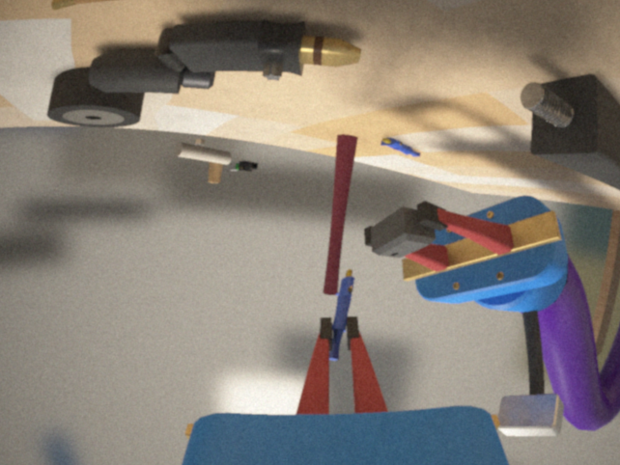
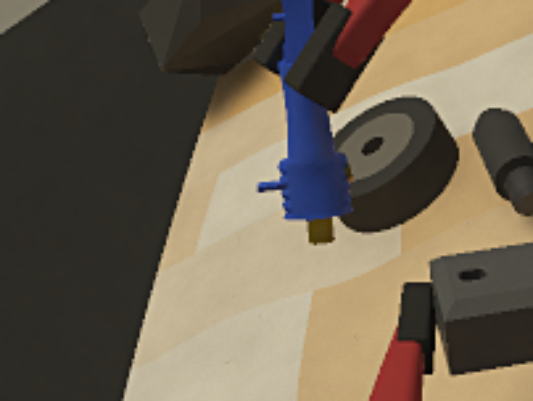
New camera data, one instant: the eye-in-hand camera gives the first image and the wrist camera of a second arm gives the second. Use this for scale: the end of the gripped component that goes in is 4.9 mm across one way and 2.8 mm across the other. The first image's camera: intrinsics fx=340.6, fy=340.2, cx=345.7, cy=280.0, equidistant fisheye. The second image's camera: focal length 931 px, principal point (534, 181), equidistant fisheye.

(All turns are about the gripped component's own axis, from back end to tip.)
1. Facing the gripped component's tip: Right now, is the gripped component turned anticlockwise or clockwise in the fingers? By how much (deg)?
anticlockwise, 24°
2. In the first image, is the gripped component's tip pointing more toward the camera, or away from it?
away
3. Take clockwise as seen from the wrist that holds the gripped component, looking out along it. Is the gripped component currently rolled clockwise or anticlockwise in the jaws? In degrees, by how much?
clockwise, 24°
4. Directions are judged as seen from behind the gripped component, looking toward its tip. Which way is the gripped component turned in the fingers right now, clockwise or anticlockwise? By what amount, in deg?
clockwise, 24°
